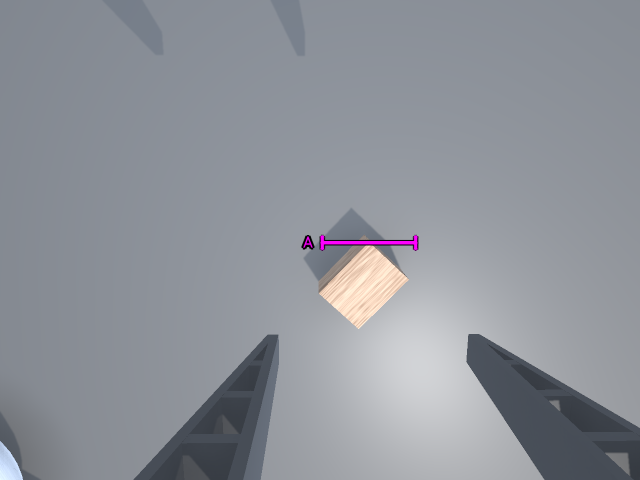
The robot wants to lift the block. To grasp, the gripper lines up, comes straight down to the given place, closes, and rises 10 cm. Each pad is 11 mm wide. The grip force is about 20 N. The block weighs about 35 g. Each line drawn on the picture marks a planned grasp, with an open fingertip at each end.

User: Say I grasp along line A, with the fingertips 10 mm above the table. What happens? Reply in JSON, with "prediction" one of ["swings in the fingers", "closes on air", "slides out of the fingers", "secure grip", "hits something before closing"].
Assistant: {"prediction": "slides out of the fingers"}
